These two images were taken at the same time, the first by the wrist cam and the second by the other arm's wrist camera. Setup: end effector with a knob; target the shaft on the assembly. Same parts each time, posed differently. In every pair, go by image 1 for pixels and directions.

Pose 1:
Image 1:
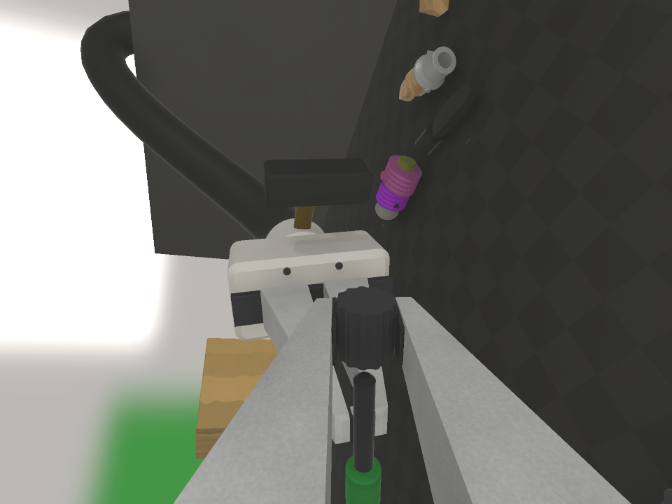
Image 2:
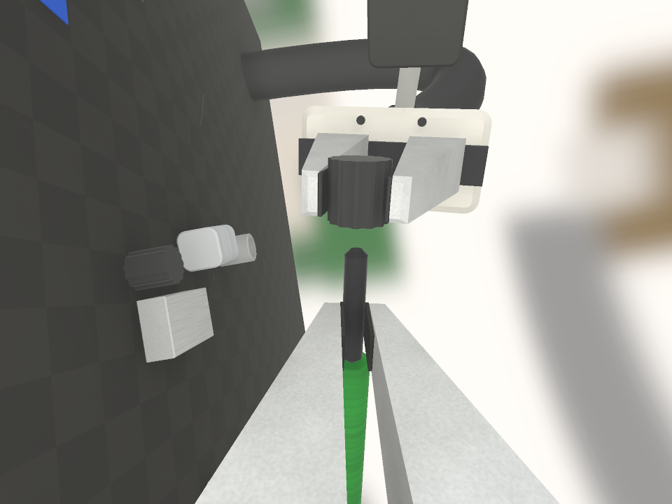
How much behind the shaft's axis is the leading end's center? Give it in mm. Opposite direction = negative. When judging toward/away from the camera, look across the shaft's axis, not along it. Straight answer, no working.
0
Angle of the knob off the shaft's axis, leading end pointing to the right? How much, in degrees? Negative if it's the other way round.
0
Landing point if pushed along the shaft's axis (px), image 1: [364, 375]

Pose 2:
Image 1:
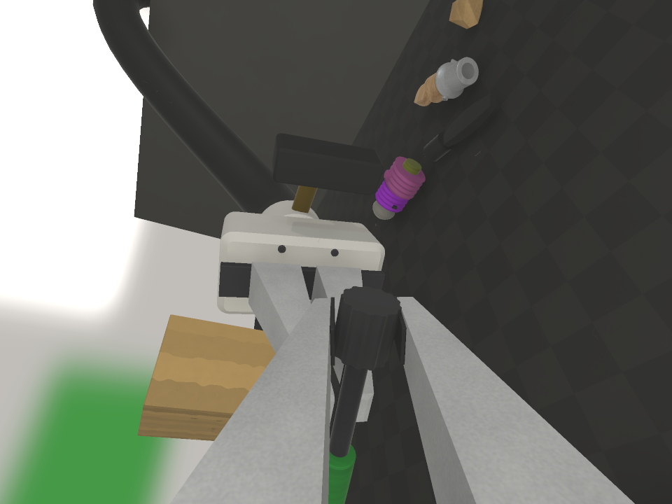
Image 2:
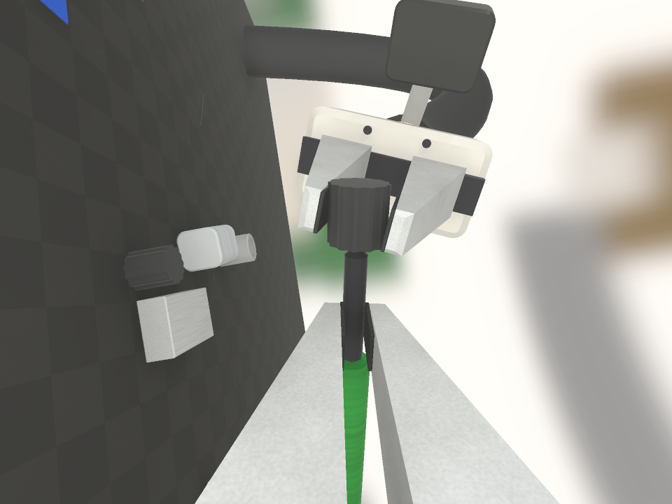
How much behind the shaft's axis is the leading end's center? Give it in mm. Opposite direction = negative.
0
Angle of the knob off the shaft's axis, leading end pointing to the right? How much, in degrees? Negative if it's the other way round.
0
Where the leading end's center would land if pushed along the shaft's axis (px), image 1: [358, 357]

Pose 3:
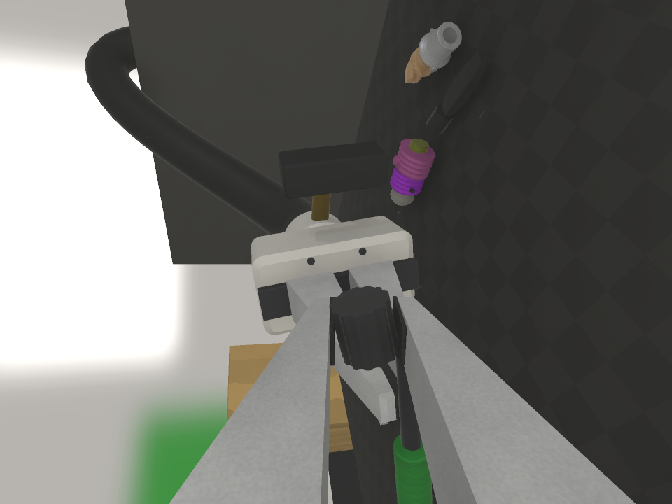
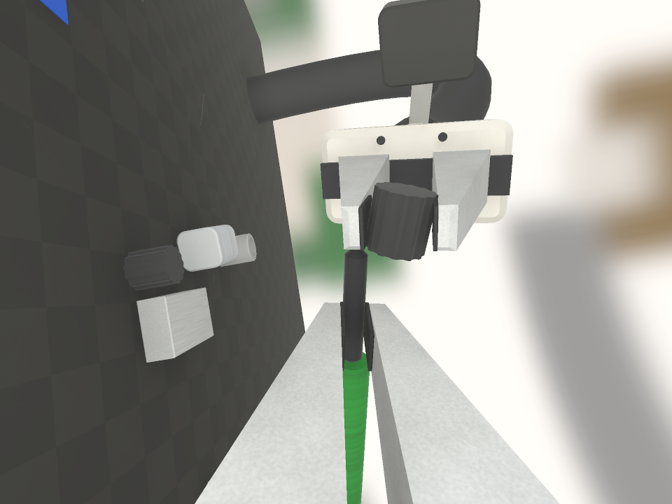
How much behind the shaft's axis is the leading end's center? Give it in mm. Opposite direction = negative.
-2
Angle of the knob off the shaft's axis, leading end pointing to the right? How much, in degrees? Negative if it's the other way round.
6
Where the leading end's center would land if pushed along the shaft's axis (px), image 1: [371, 354]

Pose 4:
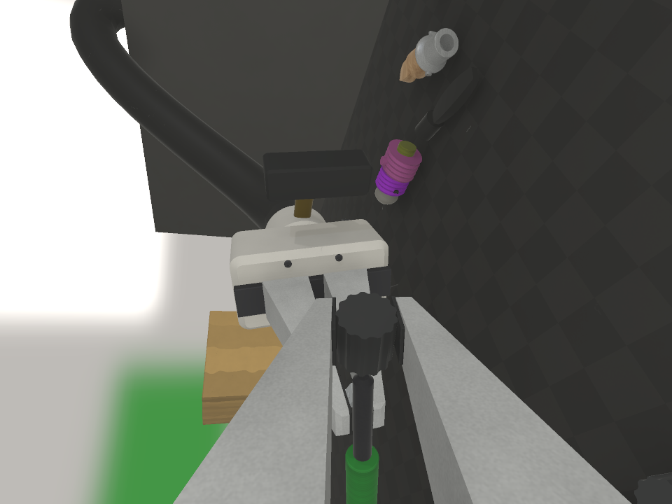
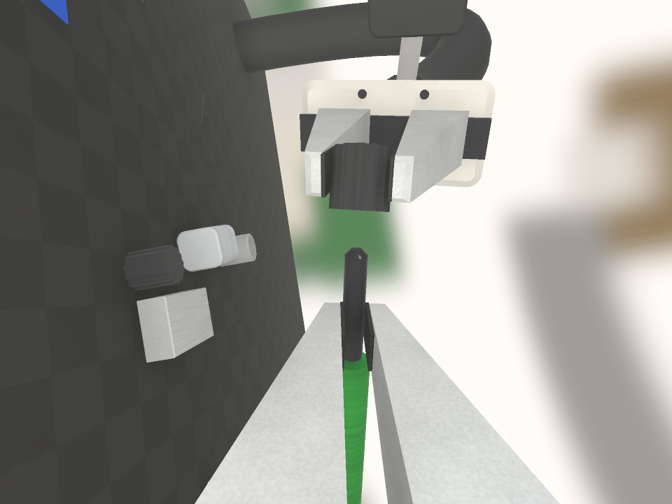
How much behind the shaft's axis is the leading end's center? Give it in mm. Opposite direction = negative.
-2
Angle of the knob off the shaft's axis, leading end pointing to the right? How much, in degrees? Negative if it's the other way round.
-2
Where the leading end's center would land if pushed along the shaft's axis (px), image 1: [363, 379]
